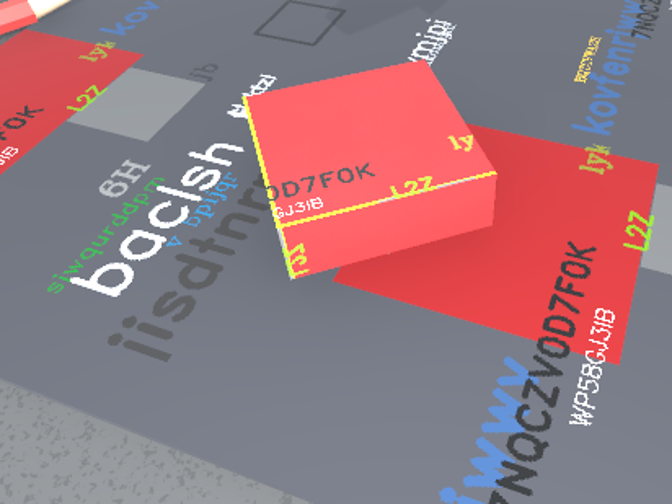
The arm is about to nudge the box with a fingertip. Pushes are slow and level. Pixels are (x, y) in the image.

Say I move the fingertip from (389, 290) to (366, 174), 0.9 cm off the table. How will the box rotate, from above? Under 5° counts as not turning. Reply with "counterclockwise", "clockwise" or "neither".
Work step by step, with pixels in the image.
In the image, it goes mostly up.
The center of mass is at (363, 159). Projected to the push's height, it's at (364, 163).
The push's line passes through the center of mass.
Pushing up, through the center of mass, slides it with almost no turn.
Answer: neither
